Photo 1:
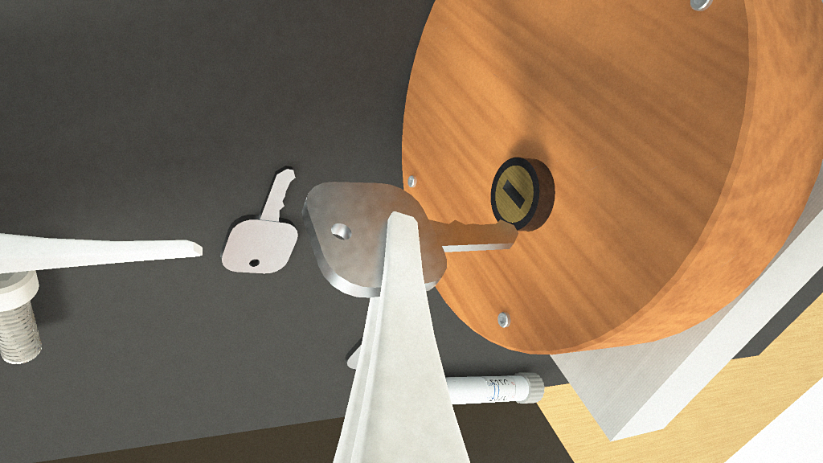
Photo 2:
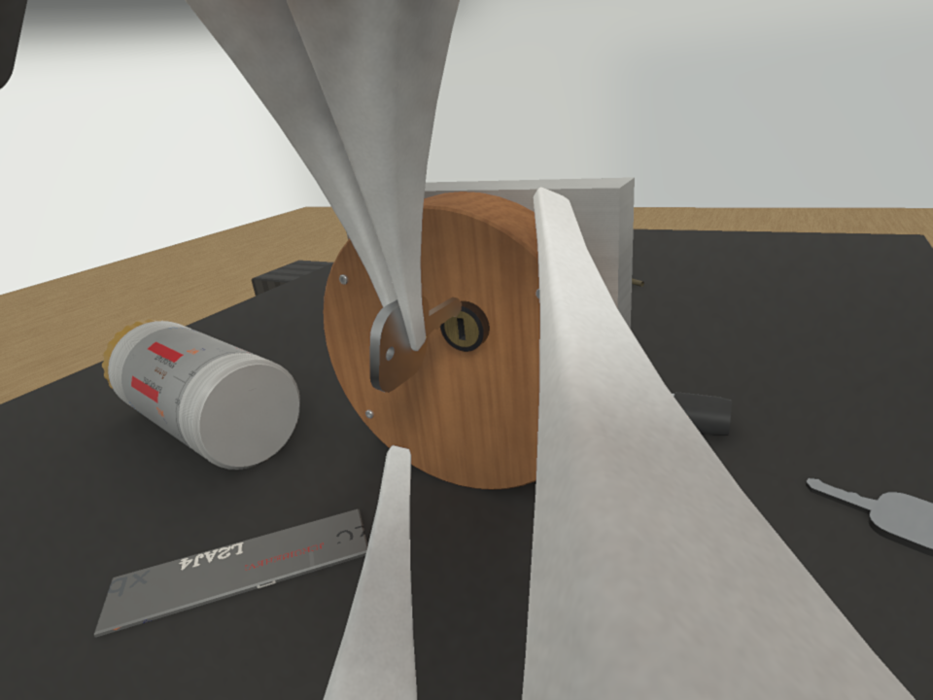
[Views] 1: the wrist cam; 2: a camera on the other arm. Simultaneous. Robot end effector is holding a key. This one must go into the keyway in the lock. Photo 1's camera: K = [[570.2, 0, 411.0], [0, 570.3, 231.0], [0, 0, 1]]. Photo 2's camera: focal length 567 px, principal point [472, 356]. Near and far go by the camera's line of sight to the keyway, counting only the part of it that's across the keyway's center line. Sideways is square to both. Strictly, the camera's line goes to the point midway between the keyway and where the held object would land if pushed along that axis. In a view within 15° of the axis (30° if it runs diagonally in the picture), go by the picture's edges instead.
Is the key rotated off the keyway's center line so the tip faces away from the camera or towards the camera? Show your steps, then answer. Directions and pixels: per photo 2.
Tip at [458, 305]
30 mm back along its center line: [411, 335]
If it were straight, that would be at [411, 339]
The difference has a component of 3.0 px towards the camera
At about 2.52 px/mm, that's 3.0 / 2.52 = 1.2 mm
Its rear end leans asin(1.2 / 30) = 2° that way, so its tip points away from the camera
Final answer: away

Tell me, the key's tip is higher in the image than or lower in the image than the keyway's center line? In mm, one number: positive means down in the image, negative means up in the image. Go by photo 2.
-7.1

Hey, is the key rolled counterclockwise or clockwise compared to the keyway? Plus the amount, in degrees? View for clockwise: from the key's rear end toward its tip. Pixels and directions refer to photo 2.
10° clockwise

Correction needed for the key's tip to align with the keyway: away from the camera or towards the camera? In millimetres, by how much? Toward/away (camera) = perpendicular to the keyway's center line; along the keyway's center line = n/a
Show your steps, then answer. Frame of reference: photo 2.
Photo 2: tip at [458, 305], keyway at [461, 329]
Photo 1: tip at [513, 232], keyway at [513, 194]
Let g be the gap along the axis, d the offset away from photo 2's camera, and s the offset downward in photo 2
s ≈ -7.1 mm
In photo 2 it looks -4.2 mm out along the axis: 0.6 g + 0.8 d + 0.02 s = -4.2
In photo 1 it looks 8.7 mm across the axis (down is positive): -1.0 d + 0.06 s = 8.7
Solving: g = 5.4 mm, d = -9.1 mm
Final answer: 9.1 mm away
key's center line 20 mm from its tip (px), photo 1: [442, 234]
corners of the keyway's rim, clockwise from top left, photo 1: [507, 179], [525, 199], [520, 209], [502, 188]
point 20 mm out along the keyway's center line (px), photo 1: [445, 189]
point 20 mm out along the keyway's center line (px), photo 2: [433, 351]
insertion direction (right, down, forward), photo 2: [0.45, -0.41, 0.79]
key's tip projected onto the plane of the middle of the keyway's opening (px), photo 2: [465, 300]
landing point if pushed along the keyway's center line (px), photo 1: [531, 232]

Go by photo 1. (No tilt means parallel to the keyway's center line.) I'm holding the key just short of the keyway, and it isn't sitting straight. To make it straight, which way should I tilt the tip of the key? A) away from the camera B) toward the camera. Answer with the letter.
B
